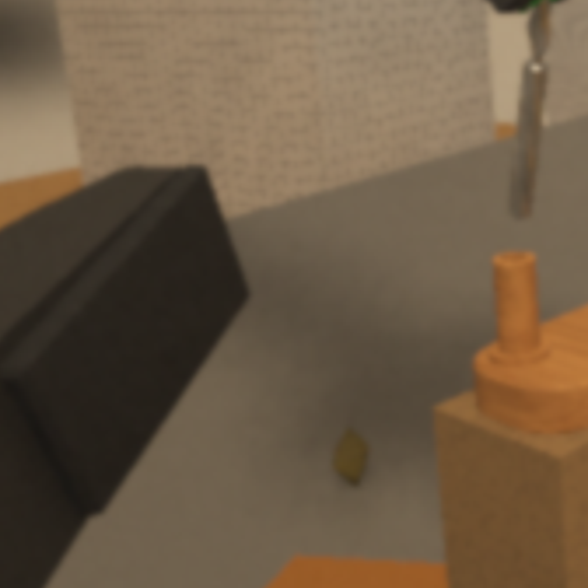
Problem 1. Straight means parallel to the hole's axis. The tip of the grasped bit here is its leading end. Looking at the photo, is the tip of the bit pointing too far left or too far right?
It's pointing too far left.
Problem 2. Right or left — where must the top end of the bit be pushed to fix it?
It must be pushed to the left.
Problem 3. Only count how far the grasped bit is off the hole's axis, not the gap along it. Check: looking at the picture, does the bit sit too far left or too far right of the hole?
Too far right
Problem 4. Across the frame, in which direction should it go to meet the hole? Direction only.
left
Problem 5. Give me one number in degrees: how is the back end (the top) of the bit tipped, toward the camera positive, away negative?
+14°
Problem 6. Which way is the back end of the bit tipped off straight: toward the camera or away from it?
The back end is tipped toward the camera.
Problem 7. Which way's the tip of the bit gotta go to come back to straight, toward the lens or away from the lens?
Toward
